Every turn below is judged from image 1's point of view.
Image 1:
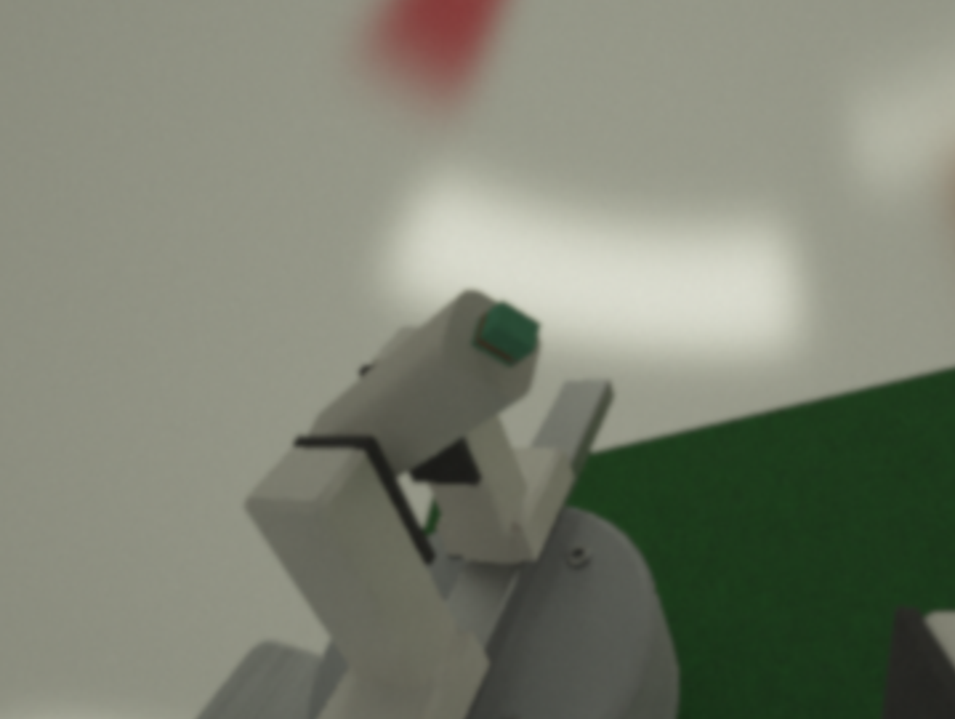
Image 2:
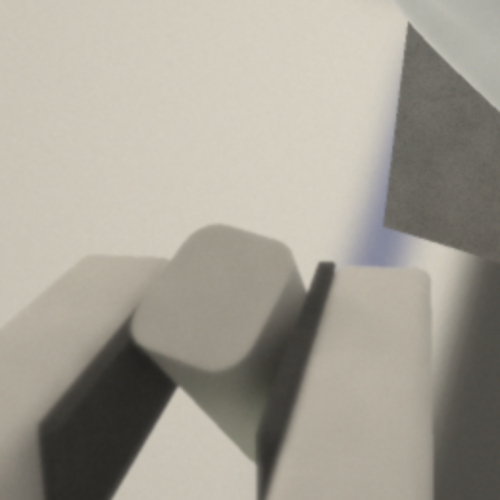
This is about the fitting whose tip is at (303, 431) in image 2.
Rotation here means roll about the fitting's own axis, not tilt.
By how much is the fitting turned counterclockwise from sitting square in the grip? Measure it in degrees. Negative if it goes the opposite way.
17

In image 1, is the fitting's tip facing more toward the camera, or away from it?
toward
